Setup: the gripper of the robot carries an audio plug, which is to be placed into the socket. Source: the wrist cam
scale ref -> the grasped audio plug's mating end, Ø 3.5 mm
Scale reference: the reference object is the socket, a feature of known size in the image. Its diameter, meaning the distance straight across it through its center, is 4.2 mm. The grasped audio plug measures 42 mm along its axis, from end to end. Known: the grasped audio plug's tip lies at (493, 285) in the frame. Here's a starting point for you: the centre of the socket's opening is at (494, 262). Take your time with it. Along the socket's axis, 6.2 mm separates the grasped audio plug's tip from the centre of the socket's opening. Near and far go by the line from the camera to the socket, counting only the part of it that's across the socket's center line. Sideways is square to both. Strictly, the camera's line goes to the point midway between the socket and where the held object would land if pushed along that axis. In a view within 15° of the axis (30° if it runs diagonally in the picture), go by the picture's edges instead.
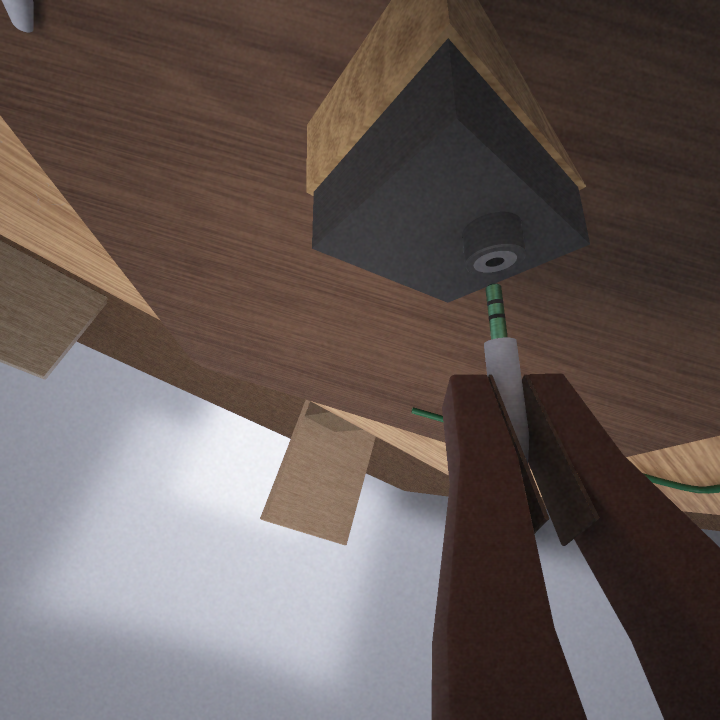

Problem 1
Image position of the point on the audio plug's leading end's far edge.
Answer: (493, 287)
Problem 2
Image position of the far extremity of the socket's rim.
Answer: (495, 266)
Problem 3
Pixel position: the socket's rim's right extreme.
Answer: (504, 260)
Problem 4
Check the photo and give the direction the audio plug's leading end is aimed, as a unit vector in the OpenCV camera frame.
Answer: [-0.01, -0.97, 0.25]
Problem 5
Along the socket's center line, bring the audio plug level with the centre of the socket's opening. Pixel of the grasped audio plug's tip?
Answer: (490, 262)
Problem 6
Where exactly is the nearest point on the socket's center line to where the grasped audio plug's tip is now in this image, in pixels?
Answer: (497, 285)
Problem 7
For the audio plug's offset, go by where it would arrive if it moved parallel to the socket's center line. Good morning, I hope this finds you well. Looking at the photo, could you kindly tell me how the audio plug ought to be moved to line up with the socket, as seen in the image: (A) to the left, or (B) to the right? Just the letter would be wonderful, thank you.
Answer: B
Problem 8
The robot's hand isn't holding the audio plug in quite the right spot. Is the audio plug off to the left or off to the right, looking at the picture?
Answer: It's off to the left.
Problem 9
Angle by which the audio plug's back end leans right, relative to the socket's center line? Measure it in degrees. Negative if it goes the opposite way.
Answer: 0
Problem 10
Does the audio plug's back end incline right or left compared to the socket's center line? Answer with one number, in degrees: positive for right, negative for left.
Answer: 0
